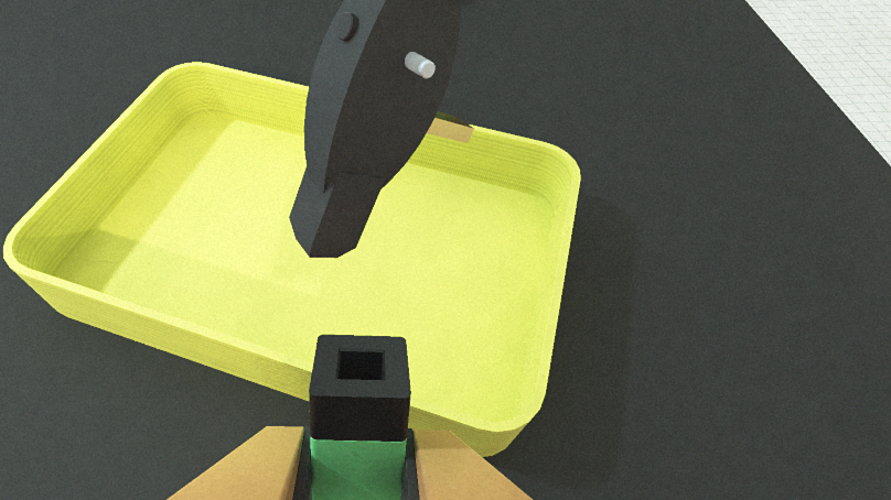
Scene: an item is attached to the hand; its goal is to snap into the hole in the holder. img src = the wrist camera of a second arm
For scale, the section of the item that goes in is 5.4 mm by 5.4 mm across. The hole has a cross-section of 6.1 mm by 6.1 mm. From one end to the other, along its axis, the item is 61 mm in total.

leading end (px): (316, 248)
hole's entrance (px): (361, 363)
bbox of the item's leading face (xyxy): [295, 238, 337, 258]
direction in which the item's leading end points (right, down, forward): [-0.37, 0.81, 0.45]
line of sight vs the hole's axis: 51 degrees
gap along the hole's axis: 22.0 mm
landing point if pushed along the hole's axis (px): (319, 405)
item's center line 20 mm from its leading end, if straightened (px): (312, 39)
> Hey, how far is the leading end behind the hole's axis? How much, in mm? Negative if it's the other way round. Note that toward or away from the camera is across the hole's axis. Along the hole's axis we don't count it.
-8.1
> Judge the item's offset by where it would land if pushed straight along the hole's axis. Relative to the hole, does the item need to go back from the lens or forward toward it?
Back from the lens, 8.1 mm.
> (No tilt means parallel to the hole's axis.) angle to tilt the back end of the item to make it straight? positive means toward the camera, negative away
-2°
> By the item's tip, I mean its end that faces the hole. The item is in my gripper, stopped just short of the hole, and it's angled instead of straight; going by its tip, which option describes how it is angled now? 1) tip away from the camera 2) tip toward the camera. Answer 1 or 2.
1
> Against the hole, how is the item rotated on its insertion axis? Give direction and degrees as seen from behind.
Anticlockwise 33°
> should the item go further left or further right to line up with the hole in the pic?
further right
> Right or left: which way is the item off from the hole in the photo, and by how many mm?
Left, 5.5 mm
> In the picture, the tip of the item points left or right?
left
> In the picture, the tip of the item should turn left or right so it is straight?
right
